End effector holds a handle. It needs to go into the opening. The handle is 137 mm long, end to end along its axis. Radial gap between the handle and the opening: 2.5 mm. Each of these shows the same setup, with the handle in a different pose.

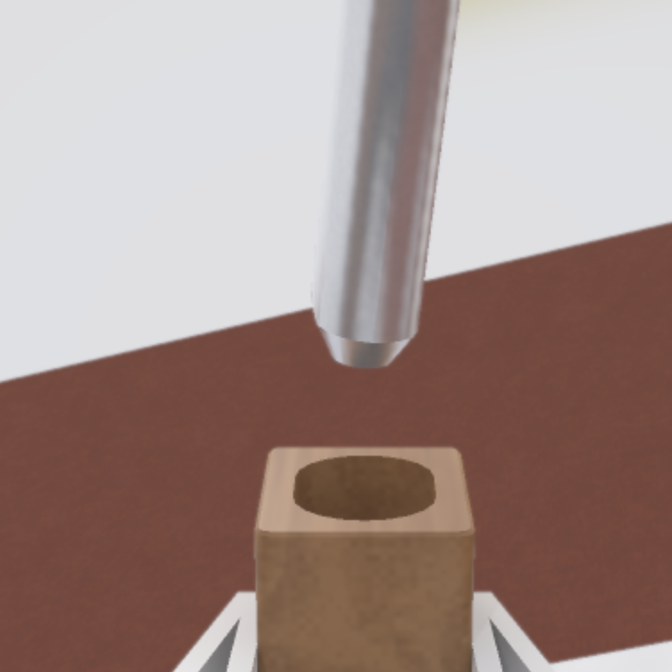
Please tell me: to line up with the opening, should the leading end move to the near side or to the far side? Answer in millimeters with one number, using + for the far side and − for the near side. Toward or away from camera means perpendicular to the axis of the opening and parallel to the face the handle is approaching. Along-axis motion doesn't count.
+7.5
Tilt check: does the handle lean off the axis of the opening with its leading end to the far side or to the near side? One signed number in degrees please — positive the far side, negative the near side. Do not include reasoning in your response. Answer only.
+9
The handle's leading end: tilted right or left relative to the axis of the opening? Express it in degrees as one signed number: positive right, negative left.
-6
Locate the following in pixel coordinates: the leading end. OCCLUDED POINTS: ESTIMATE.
(359, 348)

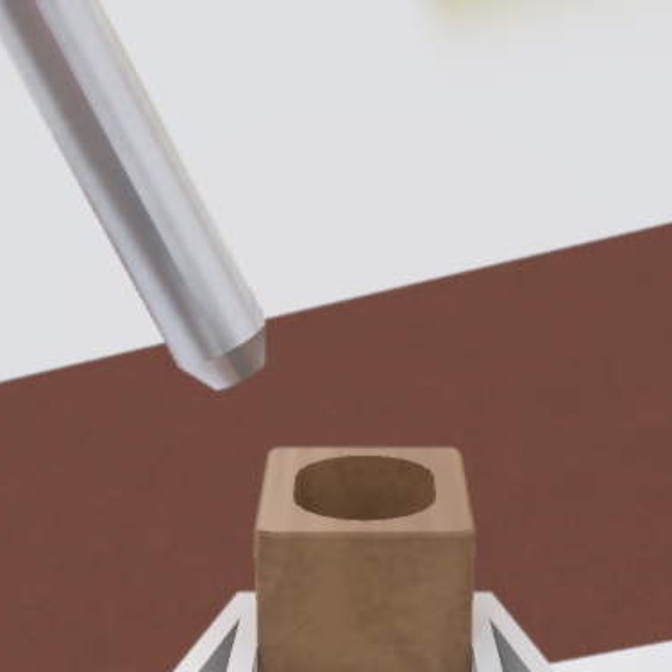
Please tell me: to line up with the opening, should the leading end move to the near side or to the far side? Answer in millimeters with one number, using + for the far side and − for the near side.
+0.3
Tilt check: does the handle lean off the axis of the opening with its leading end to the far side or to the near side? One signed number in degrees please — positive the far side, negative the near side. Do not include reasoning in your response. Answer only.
+1
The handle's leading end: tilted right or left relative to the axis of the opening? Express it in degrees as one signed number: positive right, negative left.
+26
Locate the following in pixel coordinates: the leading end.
(238, 370)

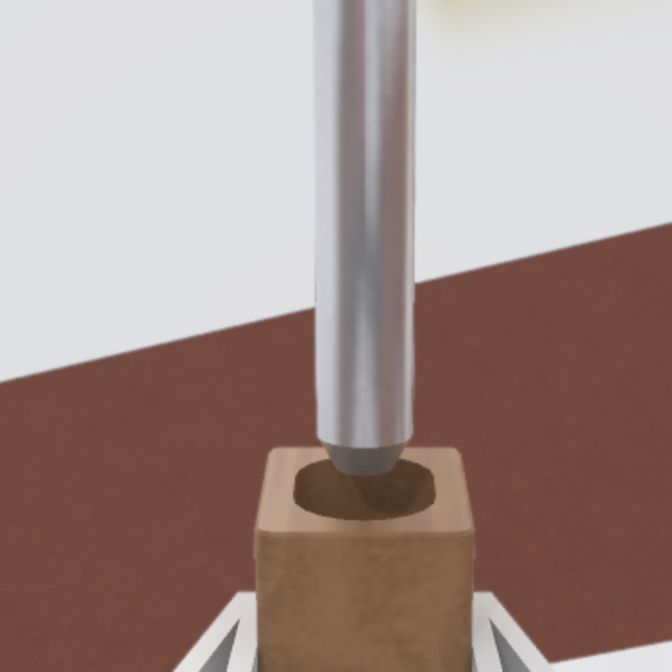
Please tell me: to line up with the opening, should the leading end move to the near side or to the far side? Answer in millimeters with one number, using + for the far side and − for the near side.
0.0
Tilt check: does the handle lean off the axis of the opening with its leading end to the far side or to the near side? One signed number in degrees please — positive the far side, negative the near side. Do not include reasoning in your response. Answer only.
0
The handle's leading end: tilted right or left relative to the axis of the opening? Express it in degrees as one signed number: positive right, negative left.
0
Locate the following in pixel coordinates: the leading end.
(364, 461)
